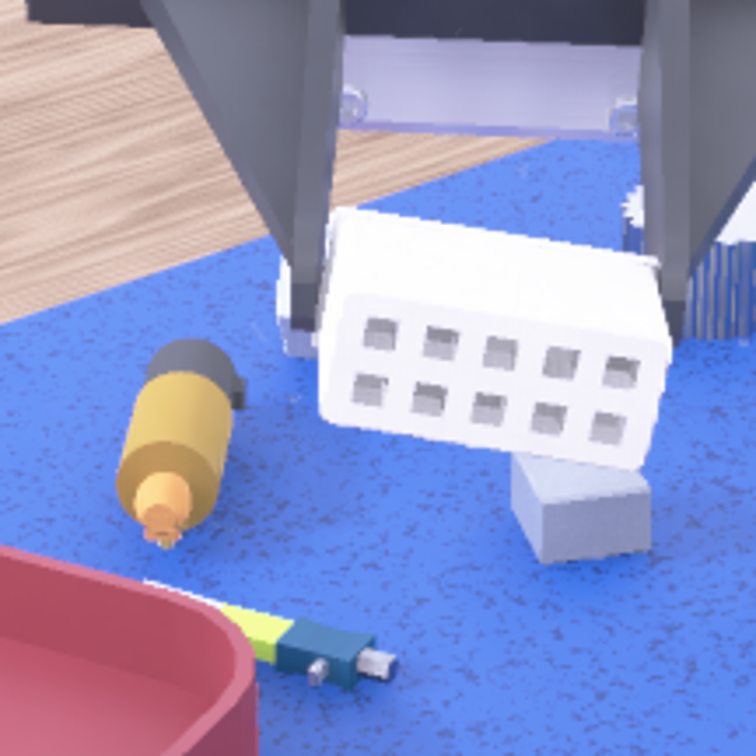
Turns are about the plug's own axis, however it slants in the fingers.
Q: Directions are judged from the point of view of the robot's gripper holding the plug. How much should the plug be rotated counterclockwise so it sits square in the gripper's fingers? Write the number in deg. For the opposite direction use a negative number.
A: -8
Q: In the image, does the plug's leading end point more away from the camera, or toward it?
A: toward
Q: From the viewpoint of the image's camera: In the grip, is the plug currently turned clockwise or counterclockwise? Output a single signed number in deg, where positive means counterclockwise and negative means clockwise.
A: -8
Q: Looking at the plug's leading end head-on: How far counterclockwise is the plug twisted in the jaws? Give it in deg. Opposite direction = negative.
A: -8
